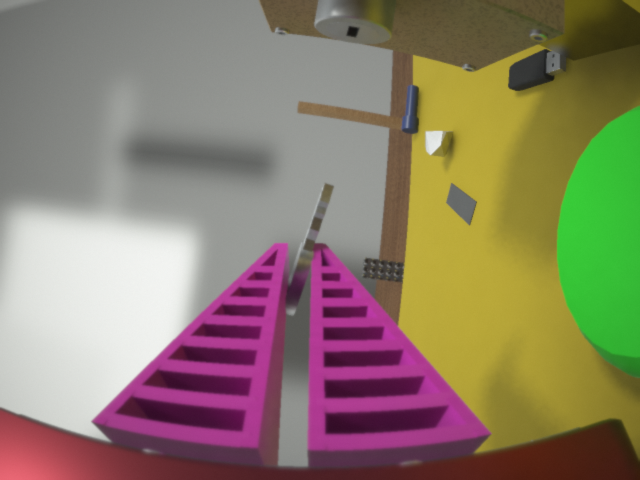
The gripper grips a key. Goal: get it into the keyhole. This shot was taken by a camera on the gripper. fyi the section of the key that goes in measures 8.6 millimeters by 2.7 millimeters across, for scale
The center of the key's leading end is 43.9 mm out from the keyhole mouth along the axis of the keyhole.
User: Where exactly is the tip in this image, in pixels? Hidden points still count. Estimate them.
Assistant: (329, 184)
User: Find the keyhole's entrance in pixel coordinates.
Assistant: (352, 31)
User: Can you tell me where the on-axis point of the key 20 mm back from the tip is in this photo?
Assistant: (306, 249)
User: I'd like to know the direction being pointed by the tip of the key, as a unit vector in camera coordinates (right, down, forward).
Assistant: [0.32, -0.92, -0.23]
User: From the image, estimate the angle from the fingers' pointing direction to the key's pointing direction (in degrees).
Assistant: 70
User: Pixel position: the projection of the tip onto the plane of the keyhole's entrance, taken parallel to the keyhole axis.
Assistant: (352, 34)
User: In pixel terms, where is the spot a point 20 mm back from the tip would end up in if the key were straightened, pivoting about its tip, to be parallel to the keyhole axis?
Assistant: (318, 252)
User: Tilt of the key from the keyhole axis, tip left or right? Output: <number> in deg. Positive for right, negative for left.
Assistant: 10
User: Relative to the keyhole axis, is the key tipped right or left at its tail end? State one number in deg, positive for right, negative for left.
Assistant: -10
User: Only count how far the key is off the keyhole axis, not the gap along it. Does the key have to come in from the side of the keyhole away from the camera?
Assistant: Yes
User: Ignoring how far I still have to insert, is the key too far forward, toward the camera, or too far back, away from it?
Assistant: It's too far back.
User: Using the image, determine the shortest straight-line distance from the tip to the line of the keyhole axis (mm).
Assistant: 2.1
